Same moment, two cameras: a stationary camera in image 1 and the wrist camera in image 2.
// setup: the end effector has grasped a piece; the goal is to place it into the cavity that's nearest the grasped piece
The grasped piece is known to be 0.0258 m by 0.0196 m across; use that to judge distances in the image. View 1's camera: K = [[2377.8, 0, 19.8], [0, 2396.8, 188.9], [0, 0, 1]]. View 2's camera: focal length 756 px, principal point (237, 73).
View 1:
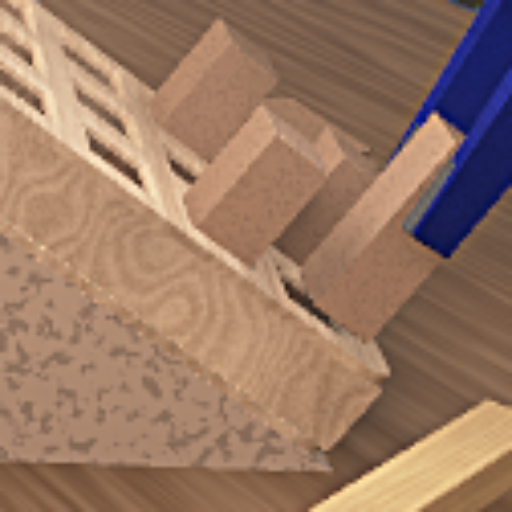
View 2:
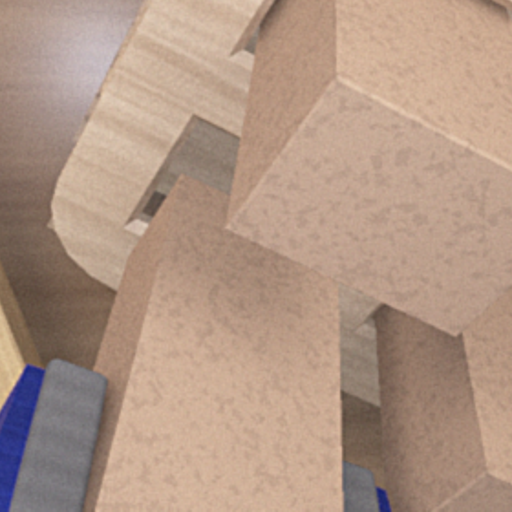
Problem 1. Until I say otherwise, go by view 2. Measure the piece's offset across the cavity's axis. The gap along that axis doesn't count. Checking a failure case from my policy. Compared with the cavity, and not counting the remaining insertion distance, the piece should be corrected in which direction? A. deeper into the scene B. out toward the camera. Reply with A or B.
B
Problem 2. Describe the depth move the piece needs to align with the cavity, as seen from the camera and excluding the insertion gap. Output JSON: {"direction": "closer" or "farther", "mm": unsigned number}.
{"direction": "closer", "mm": 5.6}
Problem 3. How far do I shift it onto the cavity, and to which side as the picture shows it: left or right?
2.1 mm to the right
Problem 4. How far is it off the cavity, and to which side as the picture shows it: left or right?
2.1 mm to the left
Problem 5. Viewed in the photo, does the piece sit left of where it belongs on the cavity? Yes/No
Yes
